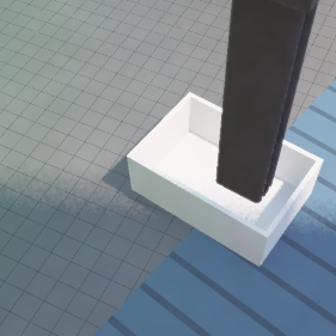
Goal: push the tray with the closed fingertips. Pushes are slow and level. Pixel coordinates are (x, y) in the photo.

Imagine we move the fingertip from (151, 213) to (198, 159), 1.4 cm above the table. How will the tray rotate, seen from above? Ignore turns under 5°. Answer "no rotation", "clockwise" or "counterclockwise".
clockwise
